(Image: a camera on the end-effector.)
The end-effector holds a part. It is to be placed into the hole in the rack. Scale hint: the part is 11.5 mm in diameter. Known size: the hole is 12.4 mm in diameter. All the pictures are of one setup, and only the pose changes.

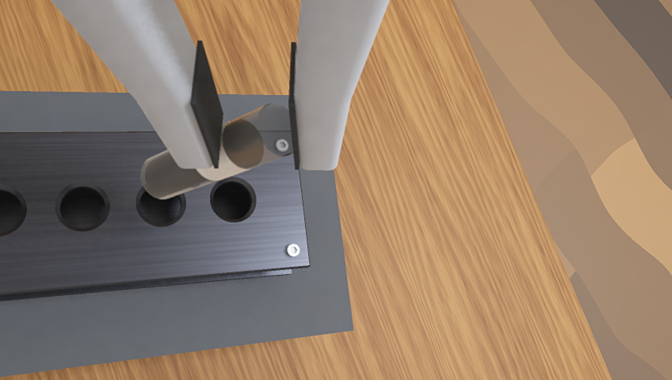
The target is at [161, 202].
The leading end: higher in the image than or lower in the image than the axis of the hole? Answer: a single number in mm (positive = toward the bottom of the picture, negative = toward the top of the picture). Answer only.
0.0
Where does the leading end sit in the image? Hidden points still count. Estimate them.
[158, 178]
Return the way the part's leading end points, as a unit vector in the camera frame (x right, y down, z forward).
[-0.71, 0.20, 0.67]
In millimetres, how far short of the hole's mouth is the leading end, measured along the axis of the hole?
Hard to tell from nearly end-on: probably 18 to 39 mm. A look from the side would help.

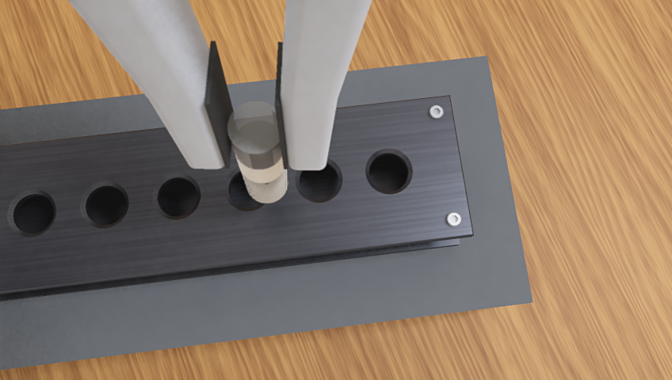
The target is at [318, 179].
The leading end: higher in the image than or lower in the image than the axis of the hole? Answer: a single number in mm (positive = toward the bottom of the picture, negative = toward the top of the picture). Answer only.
6.0
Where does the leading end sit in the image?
[267, 184]
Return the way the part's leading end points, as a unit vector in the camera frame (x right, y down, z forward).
[-0.05, 0.24, 0.97]
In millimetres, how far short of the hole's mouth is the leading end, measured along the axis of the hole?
Hard to tell from nearly end-on: probably 9 to 30 mm. A look from the side would help.

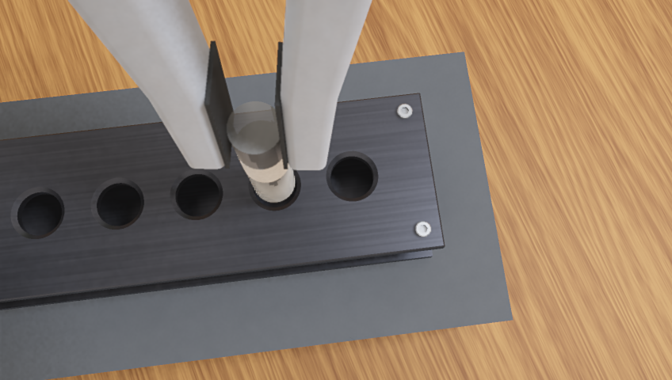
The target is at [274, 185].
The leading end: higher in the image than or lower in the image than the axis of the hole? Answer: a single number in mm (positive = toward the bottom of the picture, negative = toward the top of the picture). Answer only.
0.0
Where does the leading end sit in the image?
[274, 183]
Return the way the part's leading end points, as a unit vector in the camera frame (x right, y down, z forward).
[-0.01, 0.23, 0.97]
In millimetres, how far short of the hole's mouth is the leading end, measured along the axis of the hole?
Hard to tell from nearly end-on: probably 0 to 12 mm. A look from the side would help.

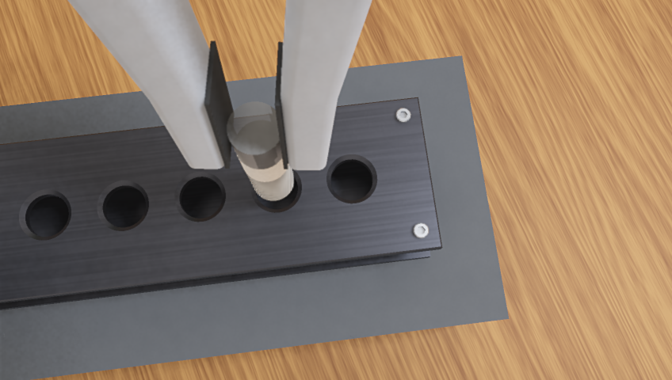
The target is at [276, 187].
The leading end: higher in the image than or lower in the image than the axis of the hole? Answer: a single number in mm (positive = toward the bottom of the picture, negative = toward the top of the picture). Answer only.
-0.2
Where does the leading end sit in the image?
[273, 181]
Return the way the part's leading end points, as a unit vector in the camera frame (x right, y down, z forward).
[-0.01, 0.22, 0.98]
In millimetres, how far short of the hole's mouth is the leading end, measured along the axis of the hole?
Hard to tell from nearly end-on: probably 0 to 16 mm. A look from the side would help.

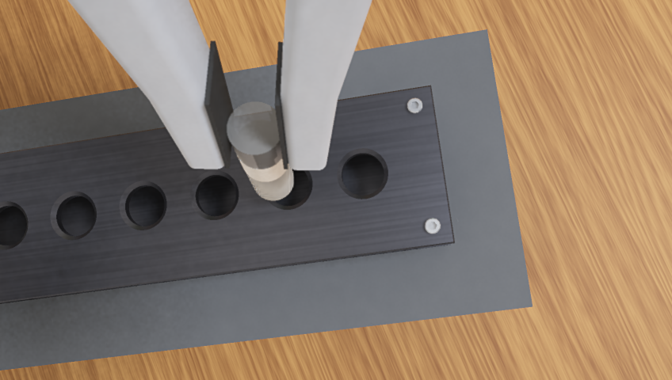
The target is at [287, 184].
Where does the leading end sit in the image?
[273, 181]
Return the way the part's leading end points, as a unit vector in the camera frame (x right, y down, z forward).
[-0.01, 0.22, 0.98]
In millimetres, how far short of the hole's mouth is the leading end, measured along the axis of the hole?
Hard to tell from nearly end-on: probably 0 to 18 mm. A look from the side would help.

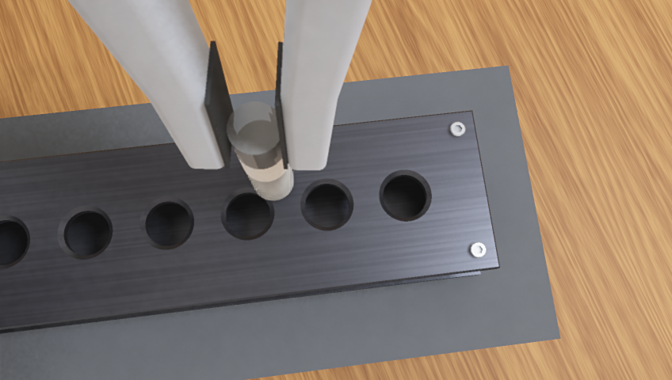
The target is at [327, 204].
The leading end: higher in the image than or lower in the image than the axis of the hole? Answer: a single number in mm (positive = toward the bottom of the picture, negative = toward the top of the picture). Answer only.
-6.5
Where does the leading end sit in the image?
[273, 181]
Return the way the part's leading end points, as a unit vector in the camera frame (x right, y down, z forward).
[-0.01, 0.22, 0.98]
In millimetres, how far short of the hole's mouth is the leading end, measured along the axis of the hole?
Hard to tell from nearly end-on: probably 0 to 9 mm. A look from the side would help.

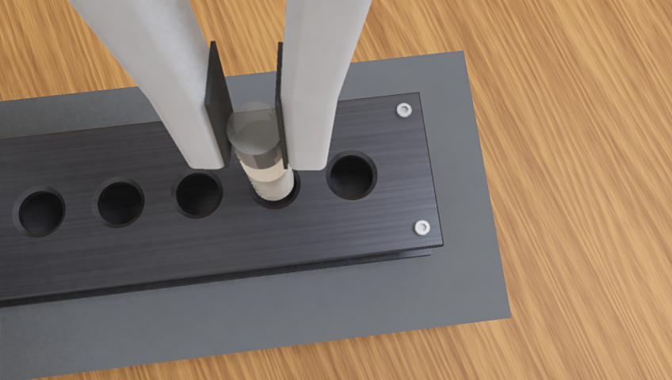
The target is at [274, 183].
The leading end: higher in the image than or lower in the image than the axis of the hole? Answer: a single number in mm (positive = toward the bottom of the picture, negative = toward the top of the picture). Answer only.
0.0
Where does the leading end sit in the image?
[273, 181]
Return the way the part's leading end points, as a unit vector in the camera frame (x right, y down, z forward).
[-0.01, 0.22, 0.98]
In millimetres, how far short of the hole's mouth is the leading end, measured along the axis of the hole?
Hard to tell from nearly end-on: probably 0 to 12 mm. A look from the side would help.

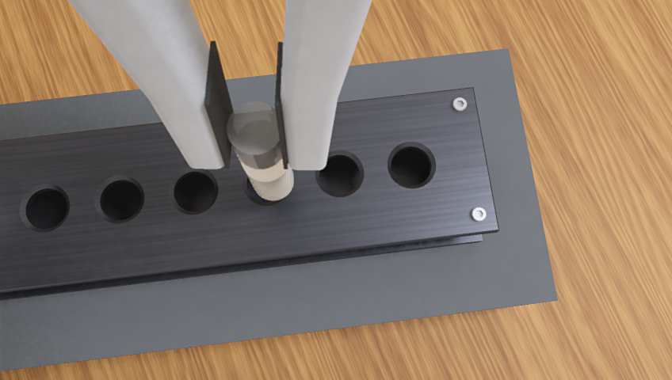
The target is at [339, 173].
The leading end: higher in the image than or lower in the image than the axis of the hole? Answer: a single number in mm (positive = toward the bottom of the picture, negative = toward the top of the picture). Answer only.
5.8
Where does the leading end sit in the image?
[273, 181]
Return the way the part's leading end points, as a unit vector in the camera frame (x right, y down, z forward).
[-0.01, 0.22, 0.98]
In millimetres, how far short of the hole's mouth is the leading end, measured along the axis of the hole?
Hard to tell from nearly end-on: probably 3 to 24 mm. A look from the side would help.
